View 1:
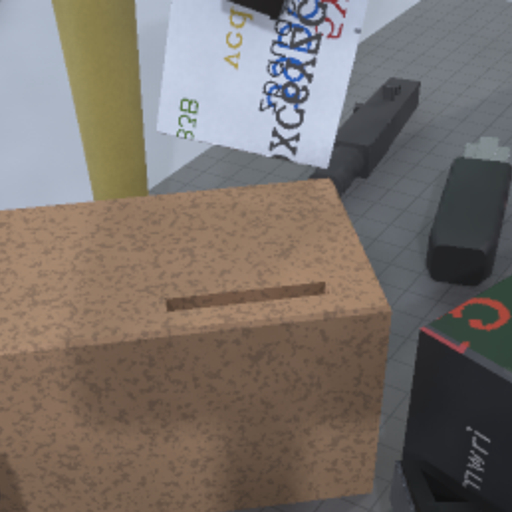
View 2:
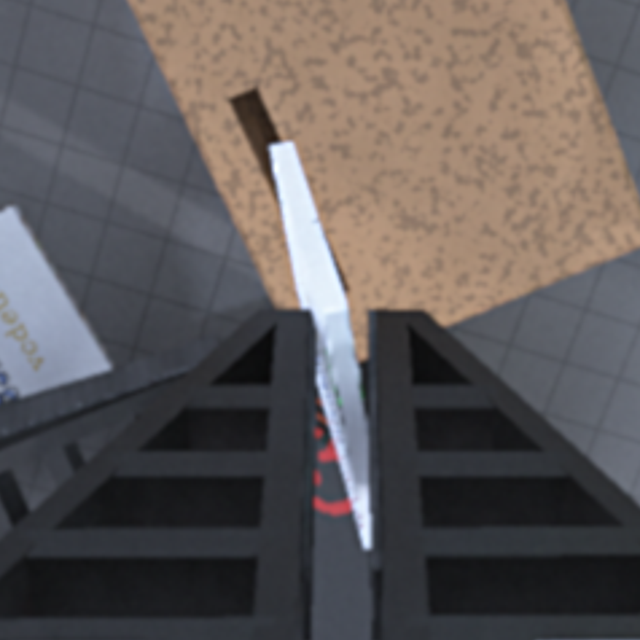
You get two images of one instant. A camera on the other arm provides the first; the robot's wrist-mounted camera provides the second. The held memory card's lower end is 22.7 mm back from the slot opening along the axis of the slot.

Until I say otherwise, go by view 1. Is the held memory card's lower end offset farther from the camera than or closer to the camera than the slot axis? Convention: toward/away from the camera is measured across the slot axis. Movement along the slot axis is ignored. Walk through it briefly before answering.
View 1: leading end at (242, 149), slot at (247, 296)
View 2: leading end at (301, 254), slot at (290, 197)
Let g be the gap along the axis, d the offset away from view 1's camera, and s the offset to the right in view 1
s ≈ 0.0 mm
In view 1 it looks 19.9 mm out along the axis: 0.83 g + 0.56 d = 19.9
In view 2 it looks 1.7 mm across the axis (right is positive): 0.92 d + 0.39 s = 1.7
Solving: g = 22.7 mm, d = 1.8 mm
Answer: farther
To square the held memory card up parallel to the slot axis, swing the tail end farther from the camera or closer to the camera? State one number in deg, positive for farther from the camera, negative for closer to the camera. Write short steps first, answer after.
If it were straight, the held memory card would be seen about 65° from end-on
It's seen about 72° from end-on
Its tail end leans 72 - 65 = 7° farther from the camera, so its leading end points closer to the camera
Answer: -7
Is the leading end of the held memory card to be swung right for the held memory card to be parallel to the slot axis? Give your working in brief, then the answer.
Leading end at (242, 149)
10 mm back along its center line: (256, 72)
If it were straight, that would be at (240, 74)
The difference has a component of 16.2 px right
At about 7.65 px/mm, that's 16.2 / 7.65 = 2.1 mm
Its tail end leans asin(2.1 / 10) = 12° that way, so its leading end points left
Answer: yes
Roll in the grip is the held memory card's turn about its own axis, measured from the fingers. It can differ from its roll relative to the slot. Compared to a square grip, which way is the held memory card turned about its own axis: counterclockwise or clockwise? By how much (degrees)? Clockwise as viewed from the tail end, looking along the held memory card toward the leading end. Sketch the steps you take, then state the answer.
Across its leading end, its midline runs from (157, 130) to (327, 167)
Square in the fingers, that would run from (160, 126) to (326, 171)
So it's rolled about 9° counterclockwise
Answer: 9° counterclockwise
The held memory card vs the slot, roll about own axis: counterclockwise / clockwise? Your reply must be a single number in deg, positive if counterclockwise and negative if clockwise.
-14
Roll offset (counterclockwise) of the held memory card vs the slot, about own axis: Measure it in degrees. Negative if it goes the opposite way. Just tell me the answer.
-14
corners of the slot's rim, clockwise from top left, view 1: (165, 298), (325, 281), (329, 293), (167, 311)
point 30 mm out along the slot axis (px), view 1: (241, 101)
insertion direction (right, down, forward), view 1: [0.03, 0.69, 0.72]
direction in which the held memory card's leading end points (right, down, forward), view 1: [-0.18, 0.76, 0.63]
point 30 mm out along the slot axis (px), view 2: (280, 282)
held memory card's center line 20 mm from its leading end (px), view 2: (333, 358)
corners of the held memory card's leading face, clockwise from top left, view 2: (269, 145), (291, 140), (331, 354), (311, 358)
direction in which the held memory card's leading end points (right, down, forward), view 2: [-0.21, -0.52, 0.83]
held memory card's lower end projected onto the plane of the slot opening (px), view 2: (306, 192)
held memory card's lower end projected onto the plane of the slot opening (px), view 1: (247, 289)
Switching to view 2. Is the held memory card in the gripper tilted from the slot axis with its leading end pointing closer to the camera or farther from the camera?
closer
